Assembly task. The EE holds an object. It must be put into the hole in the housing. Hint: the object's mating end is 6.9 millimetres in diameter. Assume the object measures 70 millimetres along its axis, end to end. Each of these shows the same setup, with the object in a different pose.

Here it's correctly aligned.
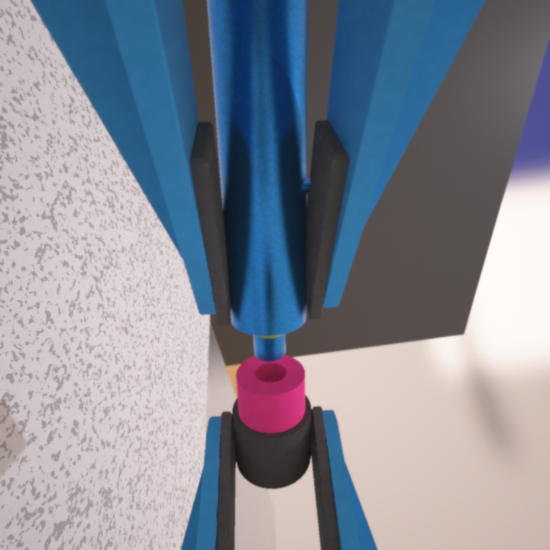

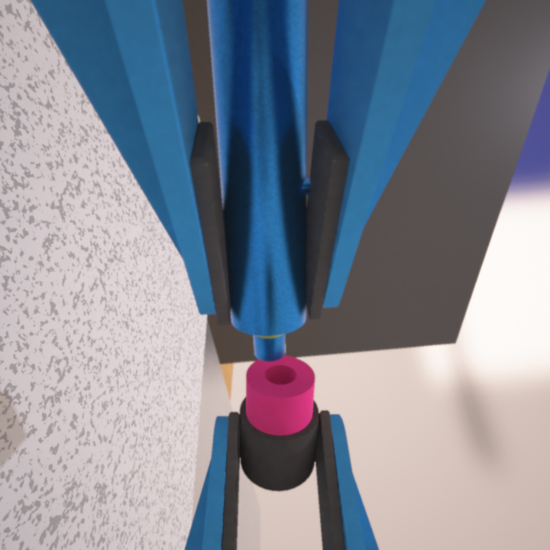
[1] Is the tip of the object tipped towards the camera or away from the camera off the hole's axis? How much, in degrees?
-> 0 degrees
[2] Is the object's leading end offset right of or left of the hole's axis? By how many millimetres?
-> 2.5 mm left
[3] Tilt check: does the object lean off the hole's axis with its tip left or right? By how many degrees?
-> 3 degrees right
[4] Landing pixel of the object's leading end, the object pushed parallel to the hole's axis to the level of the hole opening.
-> (269, 373)

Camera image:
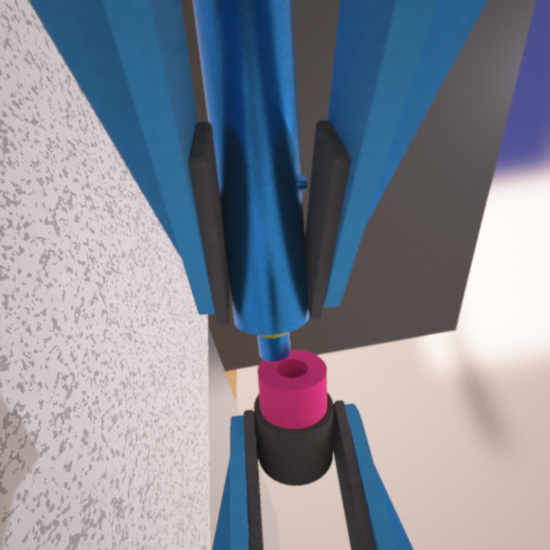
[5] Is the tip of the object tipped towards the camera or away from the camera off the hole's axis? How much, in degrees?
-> 1 degree towards
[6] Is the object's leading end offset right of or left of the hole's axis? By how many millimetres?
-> 3.6 mm left
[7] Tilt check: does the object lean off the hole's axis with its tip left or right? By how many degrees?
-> 2 degrees right
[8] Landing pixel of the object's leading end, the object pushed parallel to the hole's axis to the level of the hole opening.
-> (276, 369)

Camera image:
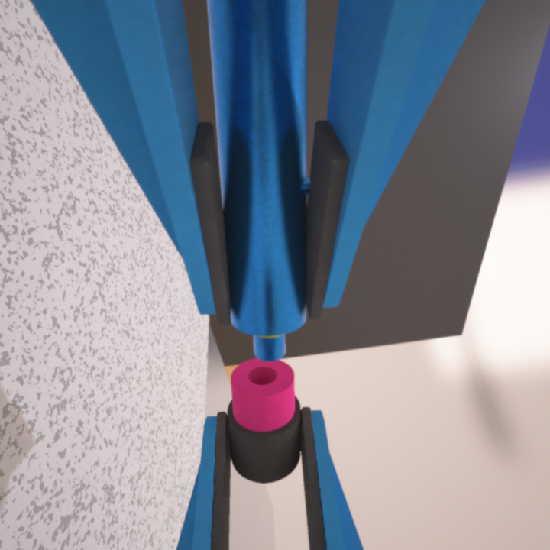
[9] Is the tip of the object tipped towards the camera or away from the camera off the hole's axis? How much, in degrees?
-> 0 degrees
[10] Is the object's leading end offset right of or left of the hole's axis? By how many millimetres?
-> 1.9 mm right
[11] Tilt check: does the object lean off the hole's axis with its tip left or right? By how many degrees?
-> 0 degrees
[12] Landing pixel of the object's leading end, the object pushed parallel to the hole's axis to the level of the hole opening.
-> (271, 388)
